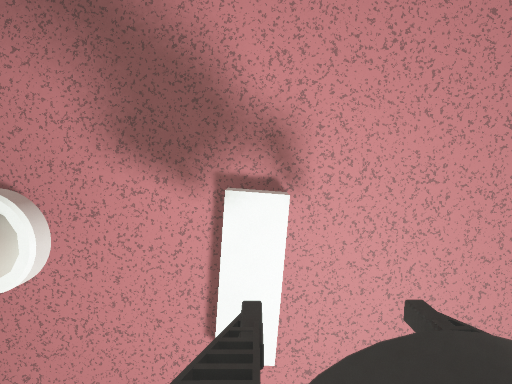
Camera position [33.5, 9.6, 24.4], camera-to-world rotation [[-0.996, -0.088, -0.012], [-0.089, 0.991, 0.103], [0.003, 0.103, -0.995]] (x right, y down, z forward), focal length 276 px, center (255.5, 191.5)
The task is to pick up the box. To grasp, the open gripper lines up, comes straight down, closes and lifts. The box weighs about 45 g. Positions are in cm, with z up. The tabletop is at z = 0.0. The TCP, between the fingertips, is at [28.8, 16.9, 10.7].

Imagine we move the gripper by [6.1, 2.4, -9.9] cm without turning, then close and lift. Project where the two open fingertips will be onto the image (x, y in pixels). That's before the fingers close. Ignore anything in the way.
[188, 271] and [272, 271]

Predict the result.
A finger hits the box on the way in.
